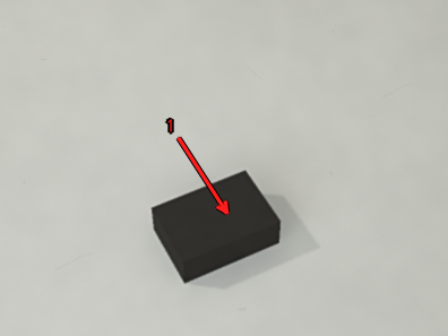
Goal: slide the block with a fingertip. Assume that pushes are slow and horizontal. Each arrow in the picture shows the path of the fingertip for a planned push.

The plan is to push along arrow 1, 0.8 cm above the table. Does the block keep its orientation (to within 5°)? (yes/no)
no
